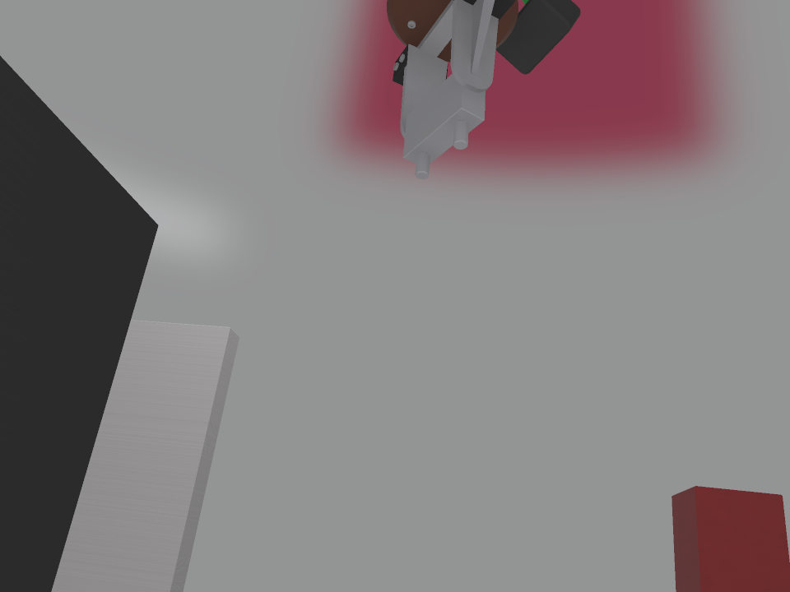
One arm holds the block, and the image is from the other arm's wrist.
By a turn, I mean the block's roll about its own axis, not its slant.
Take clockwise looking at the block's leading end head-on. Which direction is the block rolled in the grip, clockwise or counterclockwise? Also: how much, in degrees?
6° clockwise

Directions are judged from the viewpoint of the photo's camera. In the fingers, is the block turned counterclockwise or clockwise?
Clockwise

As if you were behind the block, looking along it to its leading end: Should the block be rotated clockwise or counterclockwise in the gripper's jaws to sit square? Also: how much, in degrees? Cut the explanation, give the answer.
6° clockwise
